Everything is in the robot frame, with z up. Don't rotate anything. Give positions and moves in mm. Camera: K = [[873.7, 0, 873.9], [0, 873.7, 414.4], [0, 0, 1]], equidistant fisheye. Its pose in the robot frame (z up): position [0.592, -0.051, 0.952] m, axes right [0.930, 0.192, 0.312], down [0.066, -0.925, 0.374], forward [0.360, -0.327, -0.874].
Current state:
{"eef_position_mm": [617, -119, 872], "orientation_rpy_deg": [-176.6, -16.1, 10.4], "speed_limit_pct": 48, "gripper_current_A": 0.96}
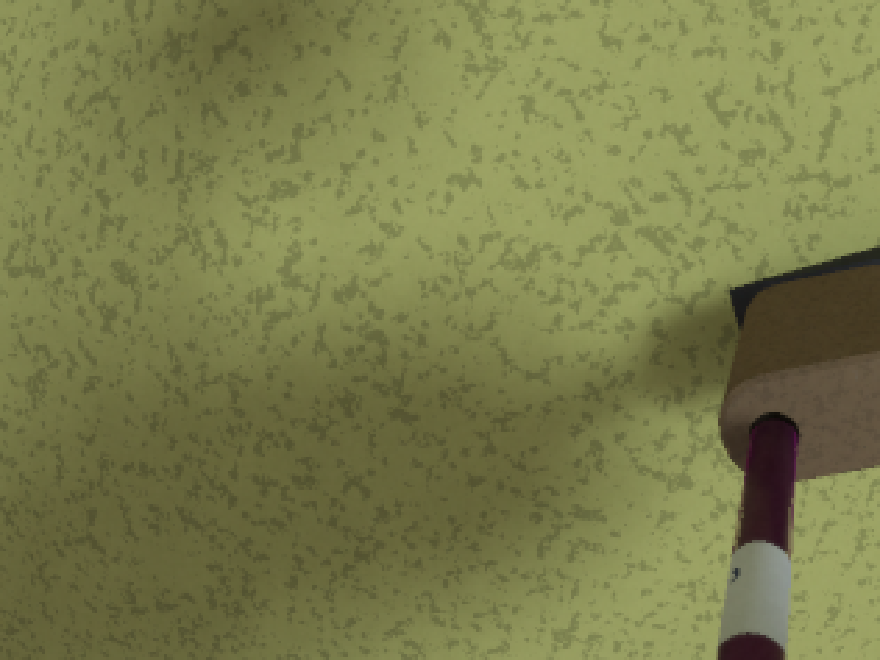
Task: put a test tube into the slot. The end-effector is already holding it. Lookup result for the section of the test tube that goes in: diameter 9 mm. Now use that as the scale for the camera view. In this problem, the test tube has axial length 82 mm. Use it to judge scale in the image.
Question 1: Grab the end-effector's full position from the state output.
[617, -119, 872]
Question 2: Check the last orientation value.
[-176.6, -16.1, 10.4]
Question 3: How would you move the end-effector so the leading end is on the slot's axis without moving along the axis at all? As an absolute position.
[617, -119, 872]
